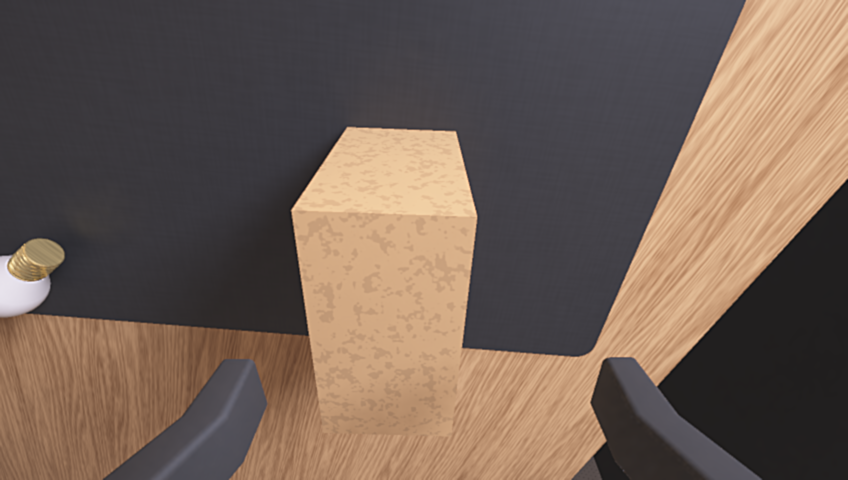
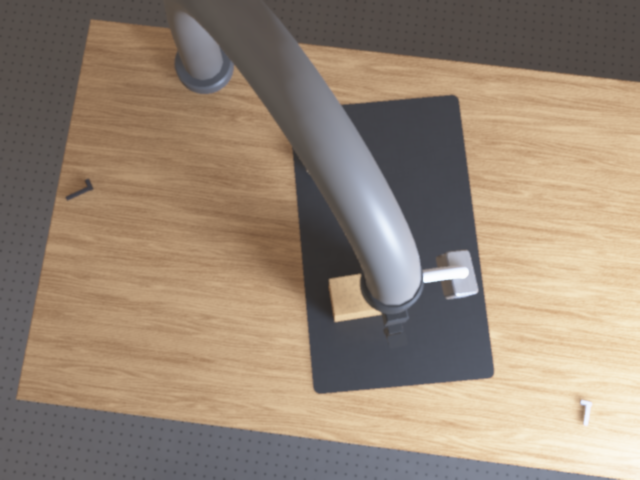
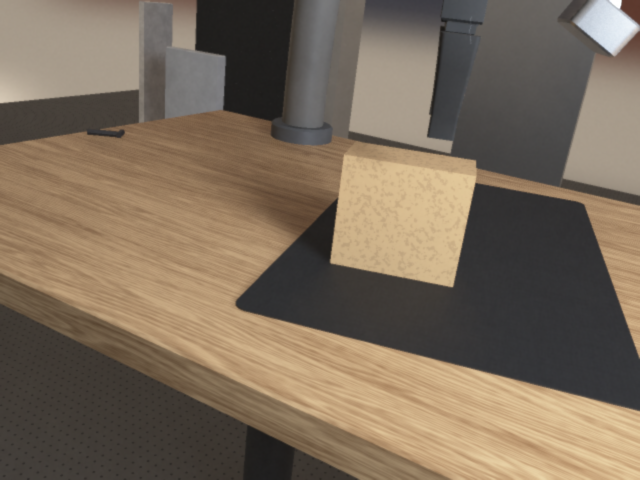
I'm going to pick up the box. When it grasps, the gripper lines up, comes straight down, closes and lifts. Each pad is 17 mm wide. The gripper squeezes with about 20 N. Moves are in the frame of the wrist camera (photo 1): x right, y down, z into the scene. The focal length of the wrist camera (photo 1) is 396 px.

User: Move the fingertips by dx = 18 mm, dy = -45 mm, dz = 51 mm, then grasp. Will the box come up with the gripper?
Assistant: No.

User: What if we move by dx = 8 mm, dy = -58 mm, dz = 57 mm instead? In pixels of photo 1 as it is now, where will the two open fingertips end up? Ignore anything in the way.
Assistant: [340, 182] and [552, 180]
